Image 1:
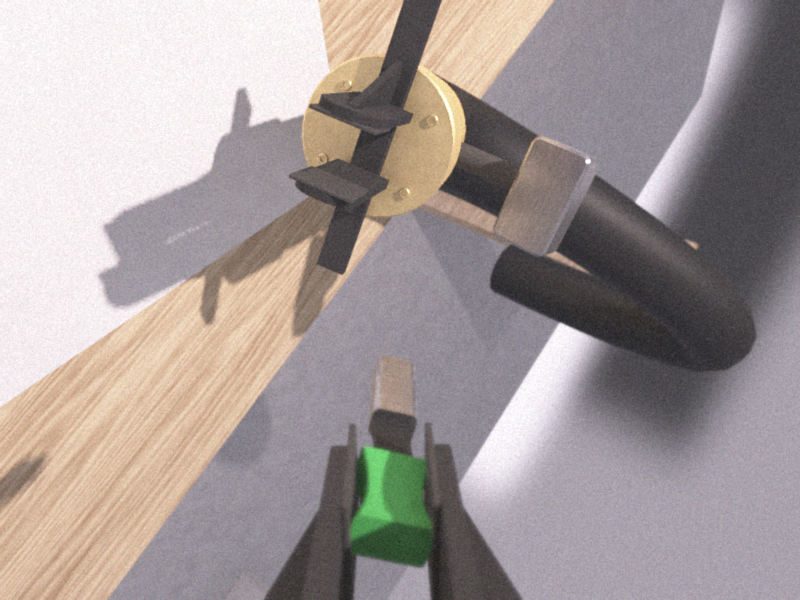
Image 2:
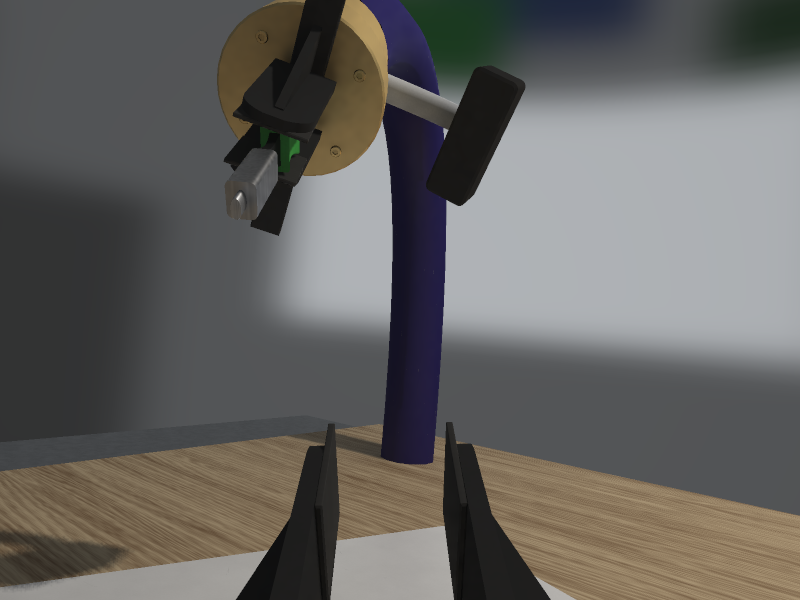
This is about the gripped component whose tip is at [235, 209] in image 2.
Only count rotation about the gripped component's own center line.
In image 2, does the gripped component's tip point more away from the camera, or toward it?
Toward

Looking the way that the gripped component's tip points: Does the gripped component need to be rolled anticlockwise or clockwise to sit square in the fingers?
Anticlockwise

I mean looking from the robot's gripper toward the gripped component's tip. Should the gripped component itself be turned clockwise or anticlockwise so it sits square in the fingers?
Anticlockwise
